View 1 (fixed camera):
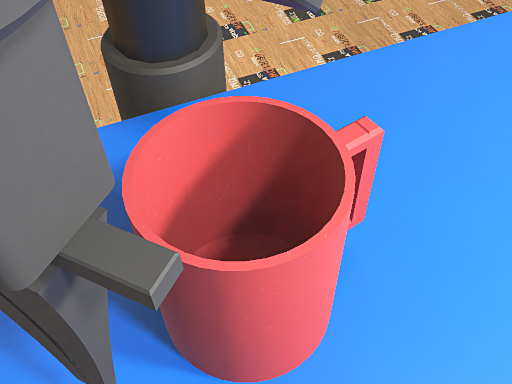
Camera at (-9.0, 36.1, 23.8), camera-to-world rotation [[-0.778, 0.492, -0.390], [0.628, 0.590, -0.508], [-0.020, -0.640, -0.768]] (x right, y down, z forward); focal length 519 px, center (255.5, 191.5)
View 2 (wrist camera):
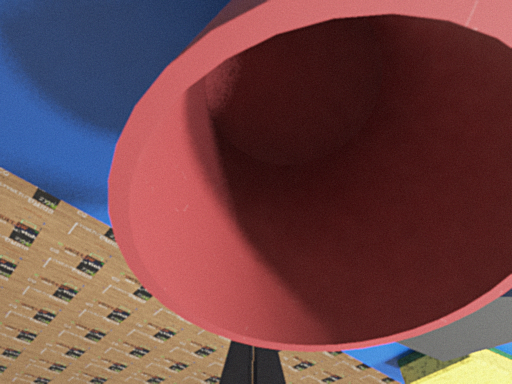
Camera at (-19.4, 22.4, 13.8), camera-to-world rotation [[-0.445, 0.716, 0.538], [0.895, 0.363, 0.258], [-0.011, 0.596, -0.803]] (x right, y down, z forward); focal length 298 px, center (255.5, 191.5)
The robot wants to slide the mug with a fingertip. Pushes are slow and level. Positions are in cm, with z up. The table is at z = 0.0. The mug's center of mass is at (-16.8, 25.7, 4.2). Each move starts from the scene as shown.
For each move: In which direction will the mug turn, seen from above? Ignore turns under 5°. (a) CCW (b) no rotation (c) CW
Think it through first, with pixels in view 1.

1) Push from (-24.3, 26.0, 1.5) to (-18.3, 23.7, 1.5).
Center of mass: (255, 248)
Path: (366, 205) to (253, 237)
Looking along the push, its line passes 2.4 cm right of the center of mass.
Pushing on the right turns it counterclockwise.
Answer: a

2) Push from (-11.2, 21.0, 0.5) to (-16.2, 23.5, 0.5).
Center of mass: (255, 248)
Path: (113, 288) to (221, 267)
Looking along the push, its line passes 1.7 cm left of the center of mass.
Pushing on the left turns it clockwise.
Answer: c

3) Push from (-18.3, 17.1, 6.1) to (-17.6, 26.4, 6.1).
Center of mass: (255, 248)
Path: (171, 105) to (278, 224)
Looking along the push, its line passes 0.8 cm left of the center of mass.
Pushing on the left turns it clockwise.
Answer: c
